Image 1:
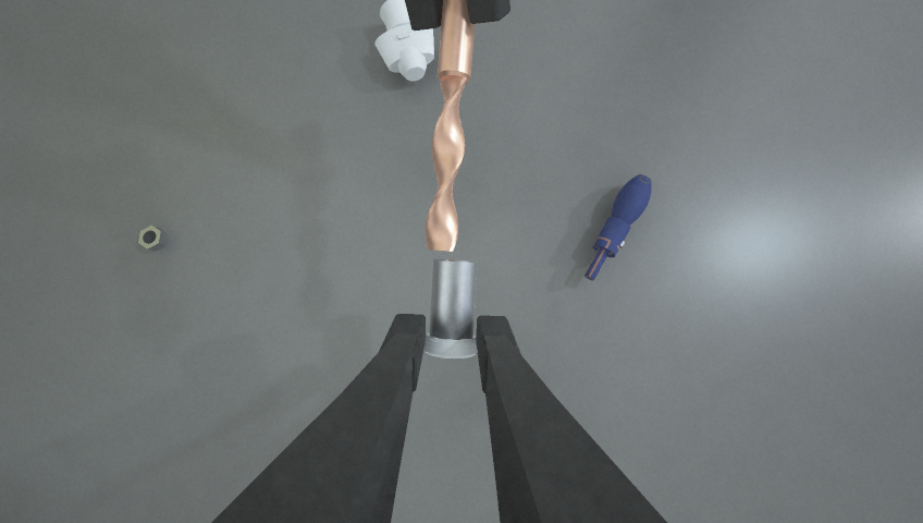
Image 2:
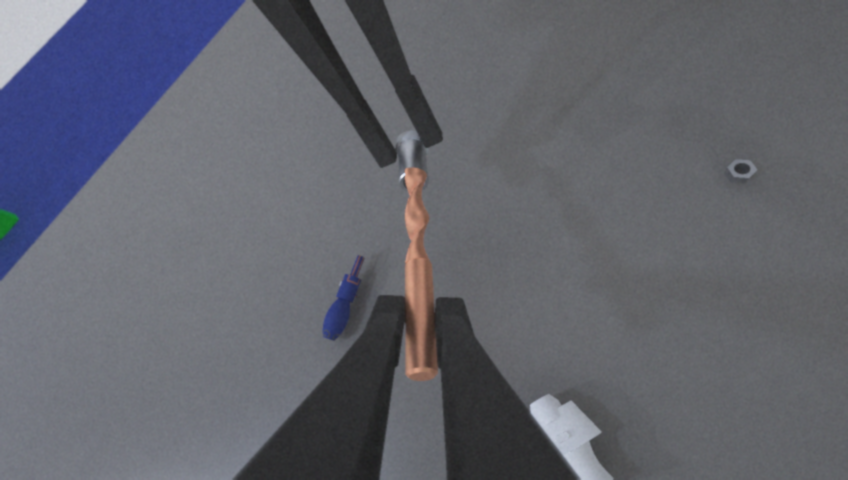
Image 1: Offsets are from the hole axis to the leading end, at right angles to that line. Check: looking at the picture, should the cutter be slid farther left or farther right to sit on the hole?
Farther right
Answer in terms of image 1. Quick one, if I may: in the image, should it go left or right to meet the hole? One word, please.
right
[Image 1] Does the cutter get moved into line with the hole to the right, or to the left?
right
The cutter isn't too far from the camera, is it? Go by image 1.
No, it isn't.
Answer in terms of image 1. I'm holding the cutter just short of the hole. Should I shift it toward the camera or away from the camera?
I should shift it away from the camera.
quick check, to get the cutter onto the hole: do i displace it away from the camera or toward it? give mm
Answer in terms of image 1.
away from the camera, 7.4 mm
